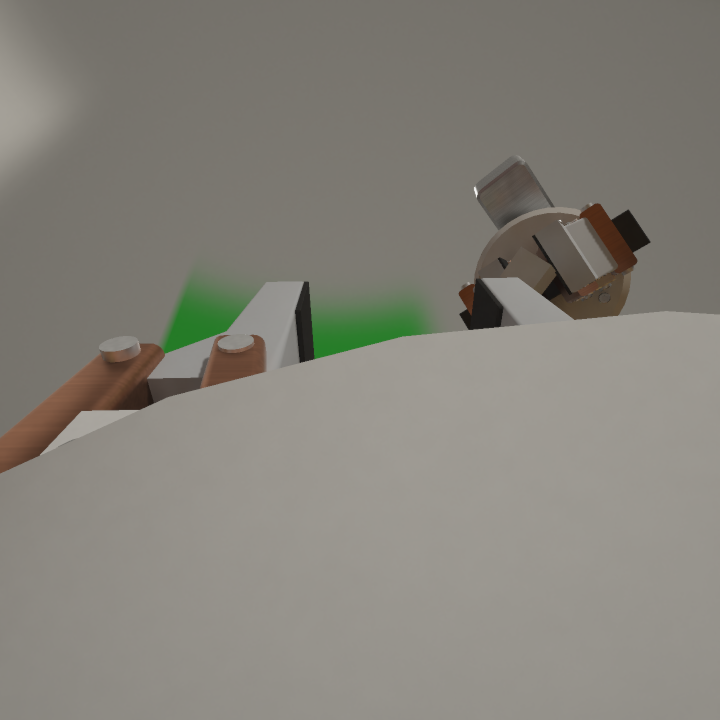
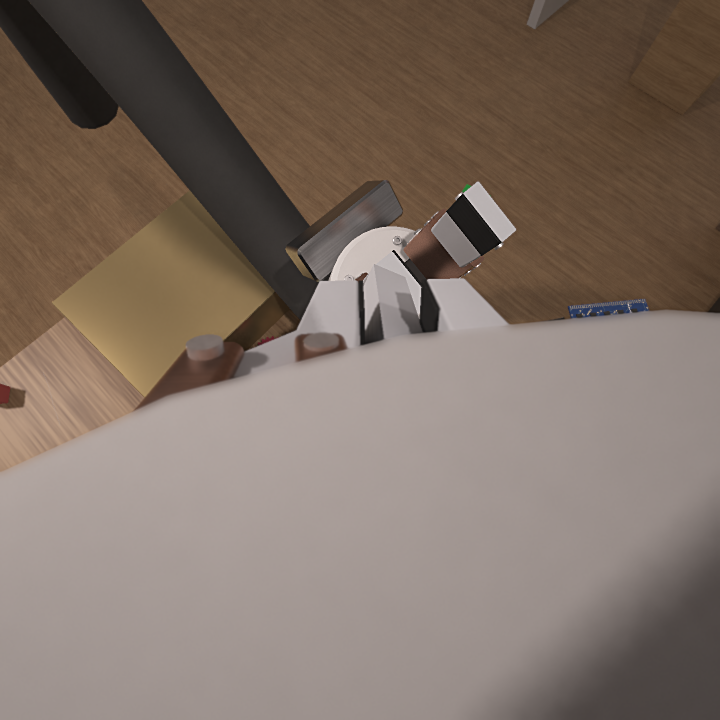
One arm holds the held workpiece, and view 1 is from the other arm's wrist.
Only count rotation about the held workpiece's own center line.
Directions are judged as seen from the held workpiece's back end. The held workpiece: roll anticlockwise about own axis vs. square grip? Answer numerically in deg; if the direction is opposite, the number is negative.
-24
